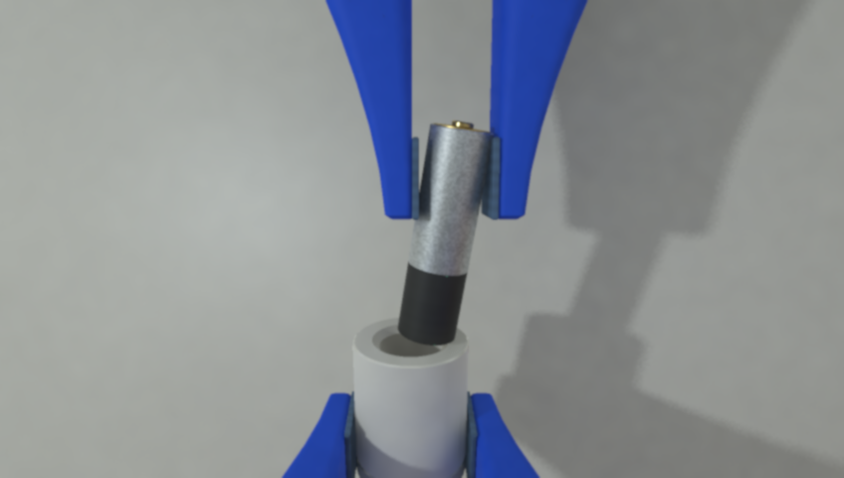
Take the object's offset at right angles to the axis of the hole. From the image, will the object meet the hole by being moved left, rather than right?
Yes
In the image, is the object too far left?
No
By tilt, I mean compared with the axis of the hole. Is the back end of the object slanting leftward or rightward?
It slants rightward.
